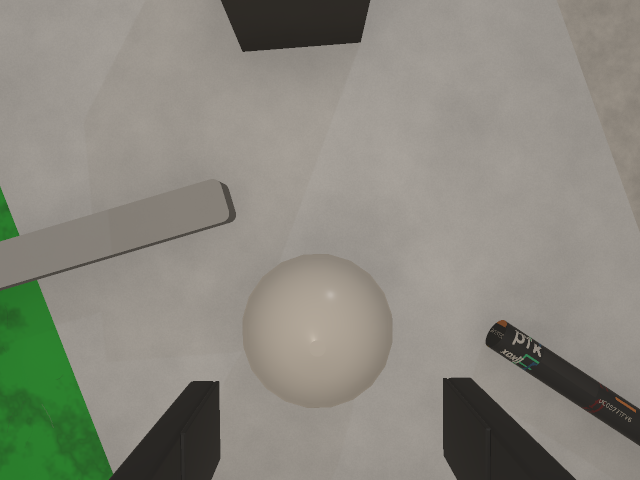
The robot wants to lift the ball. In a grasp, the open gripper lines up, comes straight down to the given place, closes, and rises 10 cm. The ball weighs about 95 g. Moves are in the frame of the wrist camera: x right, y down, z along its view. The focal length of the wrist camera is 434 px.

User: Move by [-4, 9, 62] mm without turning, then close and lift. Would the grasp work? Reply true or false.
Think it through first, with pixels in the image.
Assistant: Open fingertips: [244, 382] and [394, 380]
Their height above the table: 39 mm
Way in: clear.
The fingers overlap it by 26 mm from their tips.
Width at the pads: 61 mm
Once gripped, the pads press on it about 20° from head-on.
Weight: about 95 g
Center of mass: [317, 328], 21 mm horizontally from the middle of where it's gripped
The pads can hold that.
Answer: true

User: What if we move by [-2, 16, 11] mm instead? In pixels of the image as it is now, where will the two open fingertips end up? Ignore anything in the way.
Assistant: [222, 455] and [427, 452]
